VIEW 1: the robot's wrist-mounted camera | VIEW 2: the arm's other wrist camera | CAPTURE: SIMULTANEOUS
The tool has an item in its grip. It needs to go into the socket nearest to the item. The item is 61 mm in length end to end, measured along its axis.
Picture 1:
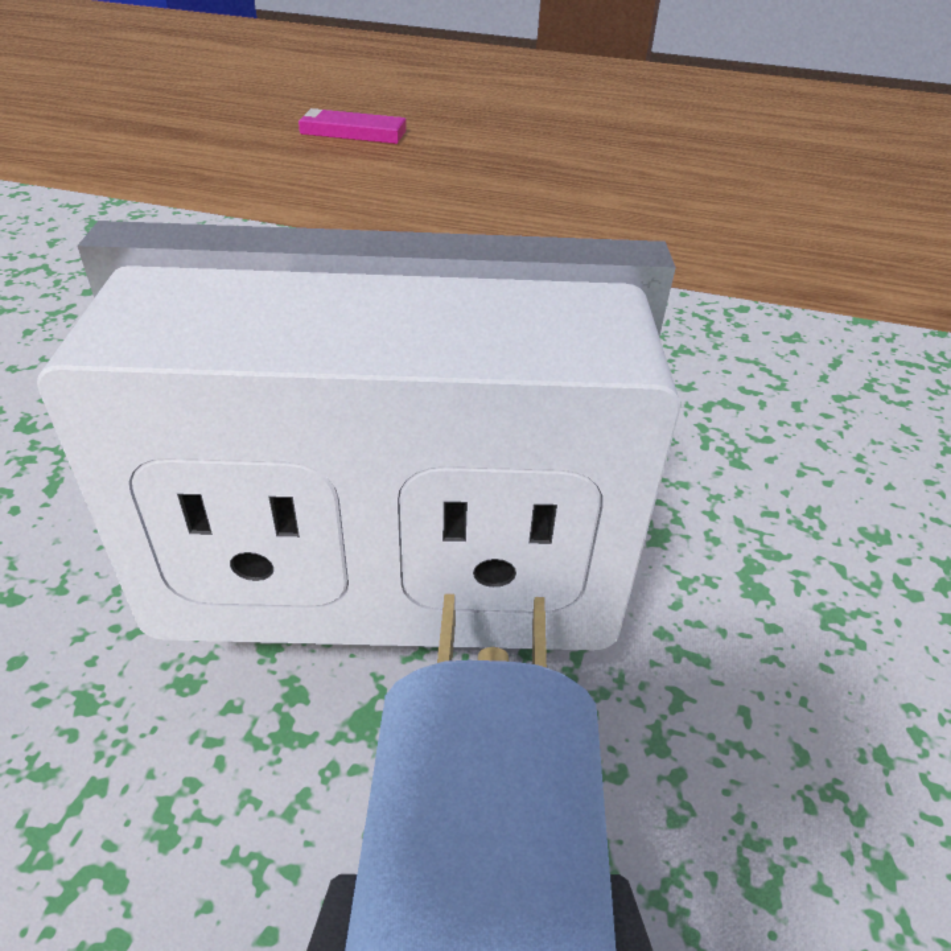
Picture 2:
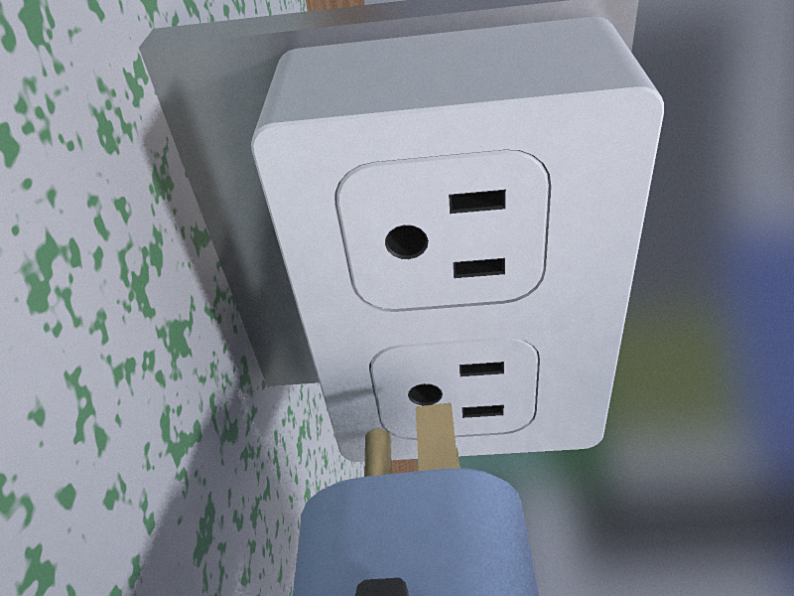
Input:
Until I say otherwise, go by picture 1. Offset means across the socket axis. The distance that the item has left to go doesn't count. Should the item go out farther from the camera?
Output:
No
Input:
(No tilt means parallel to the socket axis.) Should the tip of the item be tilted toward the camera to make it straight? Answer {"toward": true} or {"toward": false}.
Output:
{"toward": true}
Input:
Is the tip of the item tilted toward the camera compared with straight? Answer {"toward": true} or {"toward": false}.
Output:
{"toward": false}
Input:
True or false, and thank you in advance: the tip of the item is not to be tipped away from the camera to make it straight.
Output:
True
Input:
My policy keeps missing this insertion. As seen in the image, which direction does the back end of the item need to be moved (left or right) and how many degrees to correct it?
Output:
Right, 3 degrees
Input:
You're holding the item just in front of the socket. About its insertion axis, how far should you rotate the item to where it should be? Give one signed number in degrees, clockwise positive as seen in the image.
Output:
+2°
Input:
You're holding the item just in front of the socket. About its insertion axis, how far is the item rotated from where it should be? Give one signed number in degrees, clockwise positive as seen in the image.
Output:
-2°
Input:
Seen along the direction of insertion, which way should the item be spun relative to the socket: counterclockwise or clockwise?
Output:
It should be spun clockwise.
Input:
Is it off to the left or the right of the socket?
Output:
left
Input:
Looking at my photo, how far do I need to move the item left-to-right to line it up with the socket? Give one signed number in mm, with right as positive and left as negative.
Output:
+1 mm
